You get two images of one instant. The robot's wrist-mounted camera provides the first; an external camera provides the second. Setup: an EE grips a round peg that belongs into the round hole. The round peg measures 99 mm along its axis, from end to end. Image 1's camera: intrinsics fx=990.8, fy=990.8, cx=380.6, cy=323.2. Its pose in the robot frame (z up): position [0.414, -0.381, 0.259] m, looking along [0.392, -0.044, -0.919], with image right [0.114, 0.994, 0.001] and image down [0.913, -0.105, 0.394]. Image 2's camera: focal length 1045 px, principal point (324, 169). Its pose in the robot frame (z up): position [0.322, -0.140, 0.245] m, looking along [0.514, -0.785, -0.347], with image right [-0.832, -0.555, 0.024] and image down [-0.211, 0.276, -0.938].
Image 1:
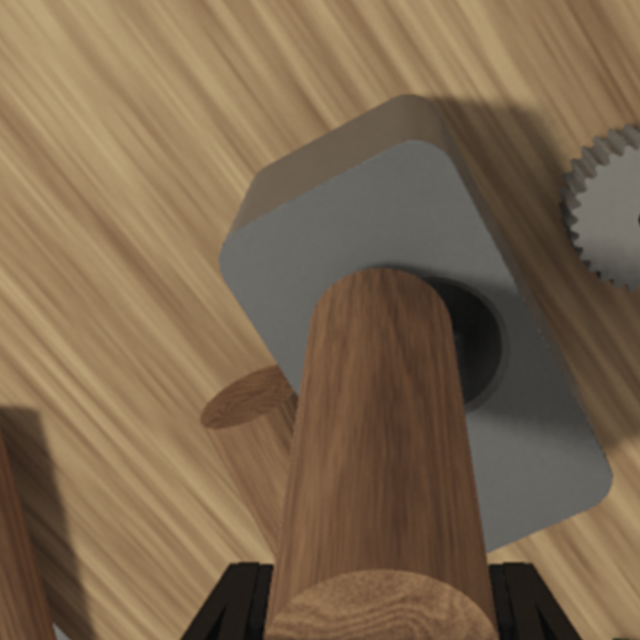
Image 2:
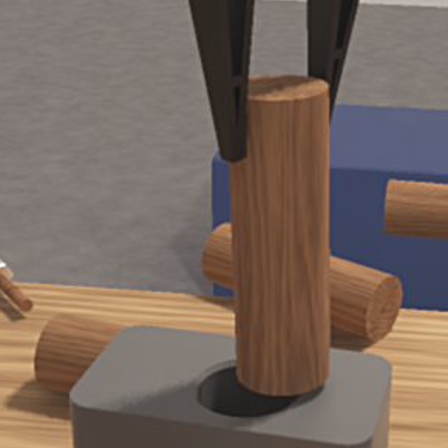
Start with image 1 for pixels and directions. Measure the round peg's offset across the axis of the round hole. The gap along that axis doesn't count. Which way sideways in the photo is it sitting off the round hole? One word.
left

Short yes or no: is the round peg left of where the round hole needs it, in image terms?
Yes

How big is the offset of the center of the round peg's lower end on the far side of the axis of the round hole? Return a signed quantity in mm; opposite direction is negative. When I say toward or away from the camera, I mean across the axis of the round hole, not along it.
-7

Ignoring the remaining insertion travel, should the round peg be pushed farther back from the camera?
Yes.

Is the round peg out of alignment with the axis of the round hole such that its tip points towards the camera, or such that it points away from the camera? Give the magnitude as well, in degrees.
Towards, 2°

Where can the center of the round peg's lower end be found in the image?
(380, 333)

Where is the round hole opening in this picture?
(429, 352)

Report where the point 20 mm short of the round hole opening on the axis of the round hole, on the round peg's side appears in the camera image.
(433, 392)

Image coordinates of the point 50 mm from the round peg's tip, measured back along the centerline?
(380, 458)

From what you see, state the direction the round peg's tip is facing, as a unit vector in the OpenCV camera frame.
[0.00, -0.43, 0.90]

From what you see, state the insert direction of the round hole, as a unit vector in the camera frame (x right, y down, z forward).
[0.00, -0.39, 0.92]

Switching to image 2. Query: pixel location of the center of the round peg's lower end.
(283, 371)

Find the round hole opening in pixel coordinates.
(247, 386)

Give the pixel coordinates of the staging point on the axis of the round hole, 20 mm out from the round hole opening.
(247, 334)

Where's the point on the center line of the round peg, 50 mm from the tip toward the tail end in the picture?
(280, 234)

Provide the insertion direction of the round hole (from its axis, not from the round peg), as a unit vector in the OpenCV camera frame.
[-0.02, 0.94, 0.35]

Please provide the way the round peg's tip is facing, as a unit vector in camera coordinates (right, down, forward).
[0.01, 0.95, 0.32]

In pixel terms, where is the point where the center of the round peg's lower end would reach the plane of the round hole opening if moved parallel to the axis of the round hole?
(283, 380)

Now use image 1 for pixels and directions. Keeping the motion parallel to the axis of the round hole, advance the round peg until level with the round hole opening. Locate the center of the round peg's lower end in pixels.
(380, 327)
